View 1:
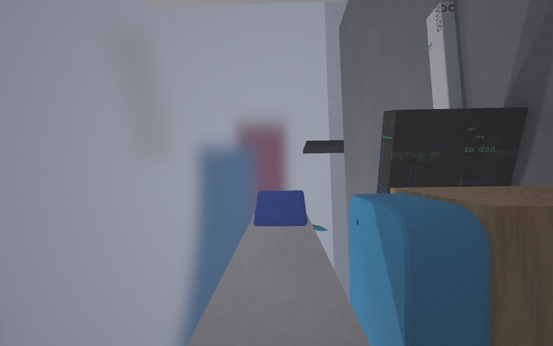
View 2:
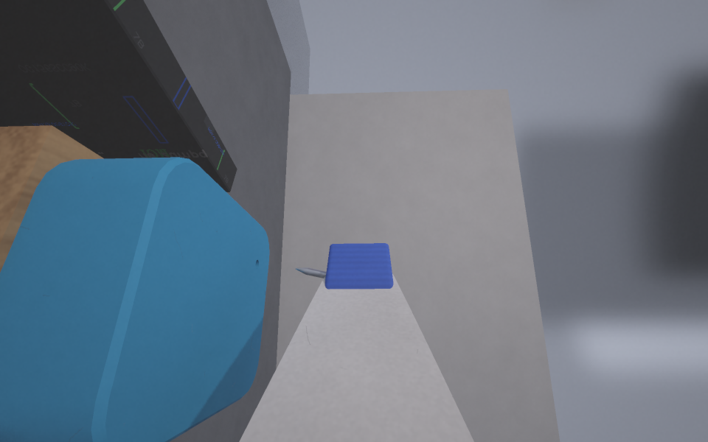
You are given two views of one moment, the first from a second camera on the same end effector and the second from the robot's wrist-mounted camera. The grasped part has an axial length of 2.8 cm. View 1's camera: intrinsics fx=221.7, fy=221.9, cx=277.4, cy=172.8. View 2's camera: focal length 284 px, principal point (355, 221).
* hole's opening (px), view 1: (357, 222)
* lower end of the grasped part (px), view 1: (327, 230)
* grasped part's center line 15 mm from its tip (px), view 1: (289, 222)
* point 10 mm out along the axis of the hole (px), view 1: (330, 222)
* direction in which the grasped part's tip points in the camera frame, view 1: [0.96, 0.23, 0.16]
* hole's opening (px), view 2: (257, 264)
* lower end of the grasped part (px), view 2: (295, 268)
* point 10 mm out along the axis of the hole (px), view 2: (292, 263)
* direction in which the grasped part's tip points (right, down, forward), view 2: [-0.96, -0.24, -0.14]
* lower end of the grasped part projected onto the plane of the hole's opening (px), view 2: (253, 268)
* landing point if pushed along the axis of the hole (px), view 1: (359, 230)
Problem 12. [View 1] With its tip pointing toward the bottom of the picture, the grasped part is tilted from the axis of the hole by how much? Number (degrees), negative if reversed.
11
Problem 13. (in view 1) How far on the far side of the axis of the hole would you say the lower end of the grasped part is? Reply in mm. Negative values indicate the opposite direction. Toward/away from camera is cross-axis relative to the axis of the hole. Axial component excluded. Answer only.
-1.1
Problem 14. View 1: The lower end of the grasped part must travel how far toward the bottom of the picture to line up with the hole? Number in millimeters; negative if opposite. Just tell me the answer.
-2.8
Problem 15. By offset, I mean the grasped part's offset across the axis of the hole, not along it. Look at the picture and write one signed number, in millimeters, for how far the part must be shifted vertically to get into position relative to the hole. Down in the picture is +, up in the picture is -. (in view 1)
-2.8 mm
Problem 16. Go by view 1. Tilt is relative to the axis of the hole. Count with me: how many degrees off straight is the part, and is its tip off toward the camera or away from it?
14 degrees, away from the camera.
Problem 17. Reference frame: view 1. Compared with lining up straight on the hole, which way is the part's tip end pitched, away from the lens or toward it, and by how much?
Away from the lens, 14°
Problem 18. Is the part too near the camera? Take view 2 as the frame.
Yes
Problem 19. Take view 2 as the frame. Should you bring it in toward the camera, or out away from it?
Out away from it
